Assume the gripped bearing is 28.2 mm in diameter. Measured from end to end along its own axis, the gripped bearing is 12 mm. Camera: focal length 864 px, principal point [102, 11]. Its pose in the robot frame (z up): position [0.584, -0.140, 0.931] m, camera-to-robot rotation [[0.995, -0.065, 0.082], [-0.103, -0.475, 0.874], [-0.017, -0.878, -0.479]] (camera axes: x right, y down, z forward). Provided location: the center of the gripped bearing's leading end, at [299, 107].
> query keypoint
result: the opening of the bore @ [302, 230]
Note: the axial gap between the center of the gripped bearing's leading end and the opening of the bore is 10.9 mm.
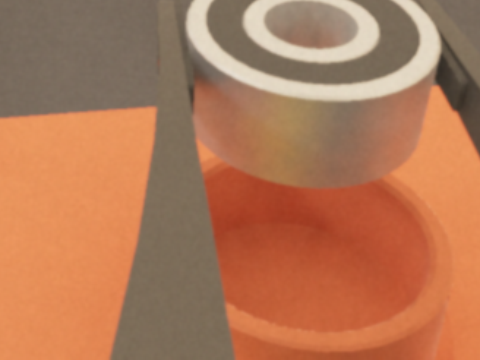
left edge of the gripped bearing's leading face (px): [185, 90]
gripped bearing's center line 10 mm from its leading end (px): [308, 38]
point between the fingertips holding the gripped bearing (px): [291, 9]
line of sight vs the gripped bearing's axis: 53°
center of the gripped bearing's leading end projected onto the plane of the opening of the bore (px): [291, 178]
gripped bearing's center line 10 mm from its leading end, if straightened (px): [307, 36]
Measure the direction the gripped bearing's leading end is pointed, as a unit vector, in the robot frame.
[0.00, 0.05, -1.00]
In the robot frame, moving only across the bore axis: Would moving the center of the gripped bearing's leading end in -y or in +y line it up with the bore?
-y
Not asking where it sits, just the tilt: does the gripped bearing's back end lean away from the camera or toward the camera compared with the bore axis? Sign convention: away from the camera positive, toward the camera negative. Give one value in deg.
-3
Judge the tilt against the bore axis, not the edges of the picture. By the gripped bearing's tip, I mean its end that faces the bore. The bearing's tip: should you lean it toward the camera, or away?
toward
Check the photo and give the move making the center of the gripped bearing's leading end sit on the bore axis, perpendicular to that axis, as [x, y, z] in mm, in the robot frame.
[-1.5, -9.2, 0.0]
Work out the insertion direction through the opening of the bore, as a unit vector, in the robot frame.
[0.00, 0.00, -1.00]
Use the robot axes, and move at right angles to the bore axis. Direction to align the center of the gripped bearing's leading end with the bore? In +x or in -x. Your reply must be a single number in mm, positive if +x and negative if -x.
-1.5
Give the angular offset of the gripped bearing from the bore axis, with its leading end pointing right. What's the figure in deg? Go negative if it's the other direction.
-1
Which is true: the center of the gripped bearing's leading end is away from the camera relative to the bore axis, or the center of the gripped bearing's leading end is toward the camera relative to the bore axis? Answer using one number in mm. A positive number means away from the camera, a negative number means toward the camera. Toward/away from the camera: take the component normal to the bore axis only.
9.2
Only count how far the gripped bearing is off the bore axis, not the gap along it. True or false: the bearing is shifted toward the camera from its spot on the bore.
False
